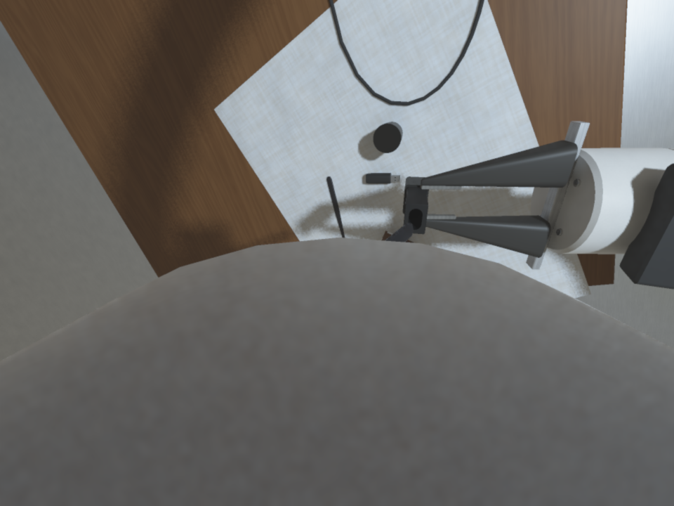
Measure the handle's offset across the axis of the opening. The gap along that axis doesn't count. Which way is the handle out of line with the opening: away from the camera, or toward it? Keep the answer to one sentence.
It is out of line toward the camera.

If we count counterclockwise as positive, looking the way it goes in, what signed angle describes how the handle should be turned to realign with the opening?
-18°

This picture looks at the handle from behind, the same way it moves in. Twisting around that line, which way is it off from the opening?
Counterclockwise.

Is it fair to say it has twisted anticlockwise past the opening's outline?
Yes

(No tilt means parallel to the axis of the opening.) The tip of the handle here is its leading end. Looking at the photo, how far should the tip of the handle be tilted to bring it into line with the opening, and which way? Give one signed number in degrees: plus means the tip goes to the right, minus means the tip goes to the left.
-21°

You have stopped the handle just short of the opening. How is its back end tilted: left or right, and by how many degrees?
Left, 21°

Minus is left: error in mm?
-1.9 mm

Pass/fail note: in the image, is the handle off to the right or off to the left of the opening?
Off to the left

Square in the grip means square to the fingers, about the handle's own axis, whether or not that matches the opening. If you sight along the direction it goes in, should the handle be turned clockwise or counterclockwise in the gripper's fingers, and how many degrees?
Clockwise, 18 degrees

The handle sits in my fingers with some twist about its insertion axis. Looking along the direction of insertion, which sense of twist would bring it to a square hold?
Clockwise

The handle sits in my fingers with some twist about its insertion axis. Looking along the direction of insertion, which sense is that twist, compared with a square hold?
Counterclockwise
